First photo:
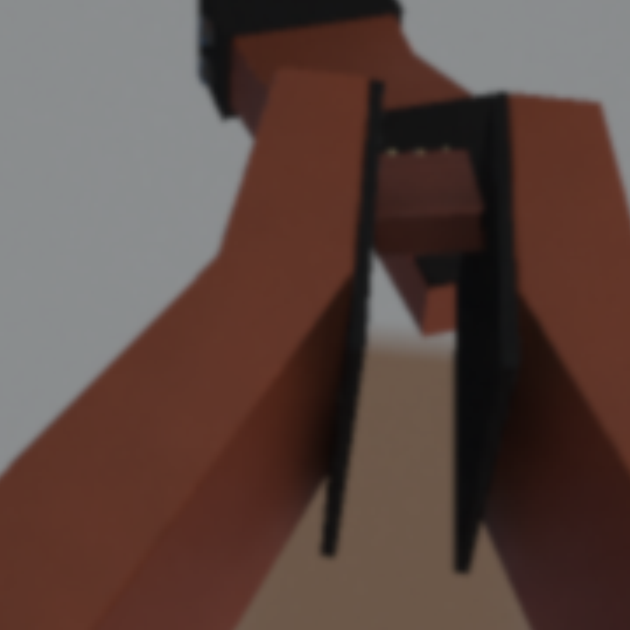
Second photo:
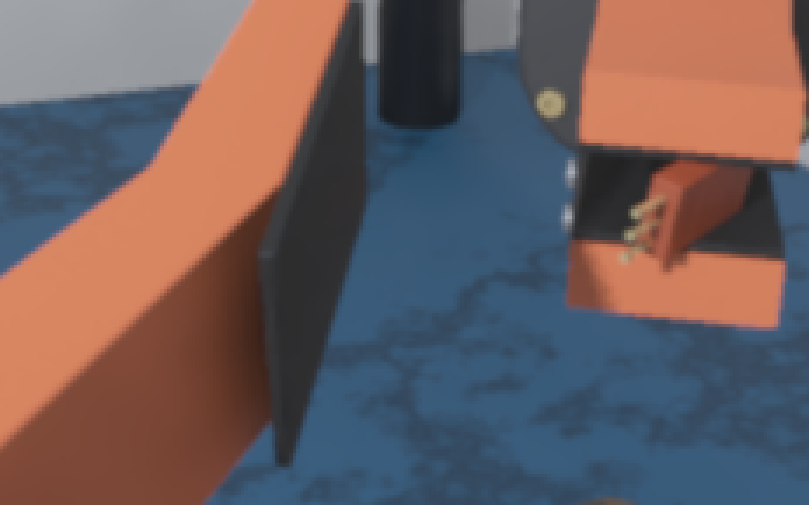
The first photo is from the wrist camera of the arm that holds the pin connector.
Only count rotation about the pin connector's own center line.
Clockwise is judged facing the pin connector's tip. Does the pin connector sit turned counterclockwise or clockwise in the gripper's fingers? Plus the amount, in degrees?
clockwise, 10°
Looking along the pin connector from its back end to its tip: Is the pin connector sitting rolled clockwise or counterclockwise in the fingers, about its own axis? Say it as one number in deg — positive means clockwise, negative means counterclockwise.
-10
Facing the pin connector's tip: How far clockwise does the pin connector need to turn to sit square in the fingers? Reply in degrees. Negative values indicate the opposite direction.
-10
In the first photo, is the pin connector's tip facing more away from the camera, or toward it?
away
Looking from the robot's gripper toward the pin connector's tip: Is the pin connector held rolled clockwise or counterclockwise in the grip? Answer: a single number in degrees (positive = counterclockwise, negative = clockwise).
10
